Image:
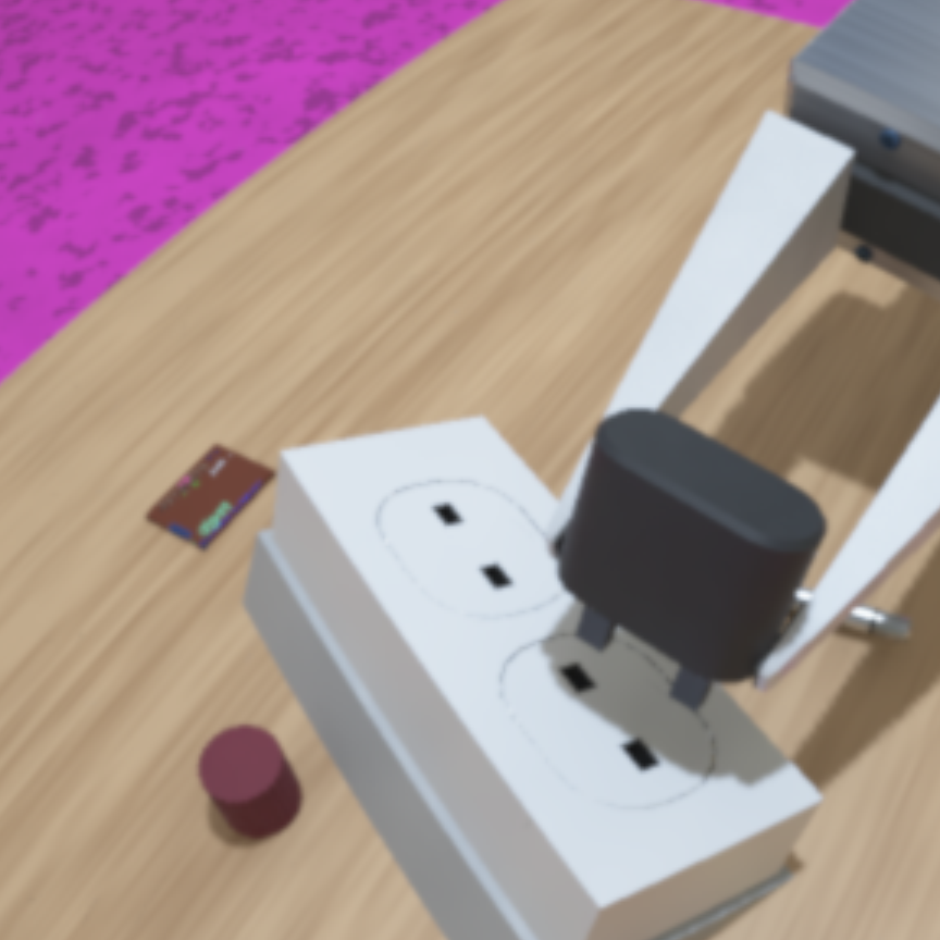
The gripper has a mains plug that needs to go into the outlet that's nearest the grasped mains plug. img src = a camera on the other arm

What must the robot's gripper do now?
Twist the mains plug 21.6° clockwise, as seen from its tail end. Shift the mains plug 2.4 mm left and 3.2 mm toward the camera. Then slide it straight in.
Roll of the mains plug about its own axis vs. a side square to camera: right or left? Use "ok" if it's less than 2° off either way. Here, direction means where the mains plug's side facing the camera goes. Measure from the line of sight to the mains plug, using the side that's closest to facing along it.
Left
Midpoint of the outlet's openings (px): (608, 715)
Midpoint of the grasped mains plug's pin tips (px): (638, 670)
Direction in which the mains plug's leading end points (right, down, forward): [-0.28, 0.76, 0.58]
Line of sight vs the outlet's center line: 44.9°
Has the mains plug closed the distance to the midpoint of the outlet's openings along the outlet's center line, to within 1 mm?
No
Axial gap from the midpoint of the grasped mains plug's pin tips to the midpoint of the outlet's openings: 11.3 mm
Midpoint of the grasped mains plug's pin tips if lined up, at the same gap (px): (623, 676)
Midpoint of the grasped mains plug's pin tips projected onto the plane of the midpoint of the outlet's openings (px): (623, 709)
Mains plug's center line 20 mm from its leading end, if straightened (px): (668, 595)
